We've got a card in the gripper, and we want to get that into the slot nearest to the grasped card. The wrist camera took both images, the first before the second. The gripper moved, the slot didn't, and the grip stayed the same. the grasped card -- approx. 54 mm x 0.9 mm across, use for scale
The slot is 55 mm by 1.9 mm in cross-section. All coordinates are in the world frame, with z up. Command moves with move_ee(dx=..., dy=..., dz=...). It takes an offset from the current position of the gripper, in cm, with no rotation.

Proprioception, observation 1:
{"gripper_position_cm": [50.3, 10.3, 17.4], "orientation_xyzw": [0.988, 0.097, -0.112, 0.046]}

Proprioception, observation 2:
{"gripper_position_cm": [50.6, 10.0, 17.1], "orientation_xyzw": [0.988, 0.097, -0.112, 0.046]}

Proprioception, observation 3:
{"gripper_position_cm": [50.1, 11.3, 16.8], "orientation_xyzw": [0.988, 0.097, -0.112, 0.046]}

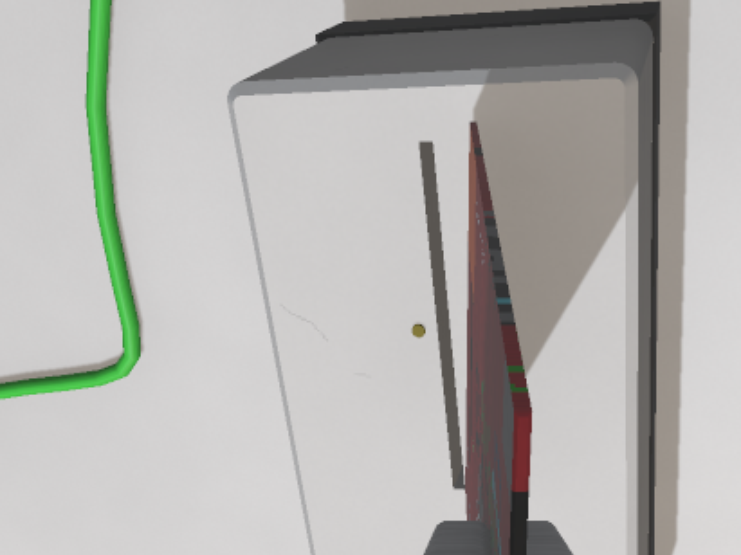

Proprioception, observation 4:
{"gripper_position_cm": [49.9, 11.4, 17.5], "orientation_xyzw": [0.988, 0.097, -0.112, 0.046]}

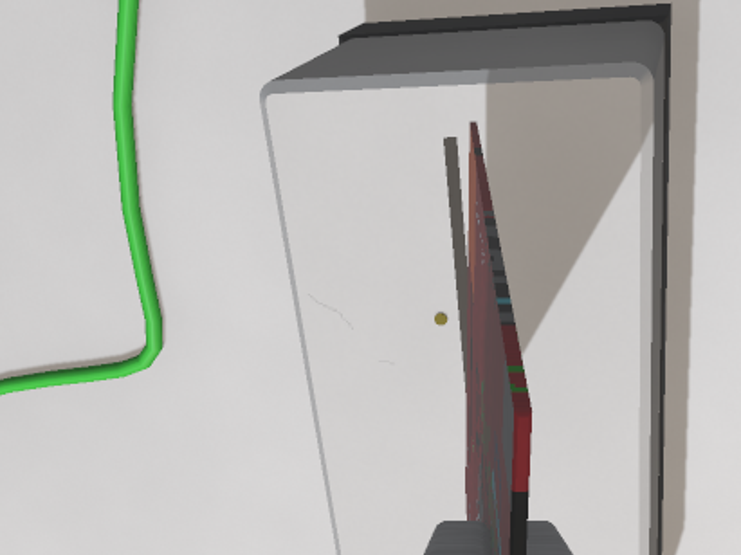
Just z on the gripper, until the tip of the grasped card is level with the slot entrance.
move_ee(dx=0.0, dy=0.0, dz=-1.1)
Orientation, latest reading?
[0.988, 0.097, -0.112, 0.046]
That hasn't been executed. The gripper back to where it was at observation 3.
move_ee(dx=0.2, dy=-0.1, dz=-0.7)
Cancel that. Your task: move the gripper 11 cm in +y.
move_ee(dx=0.0, dy=11.0, dz=0.0)
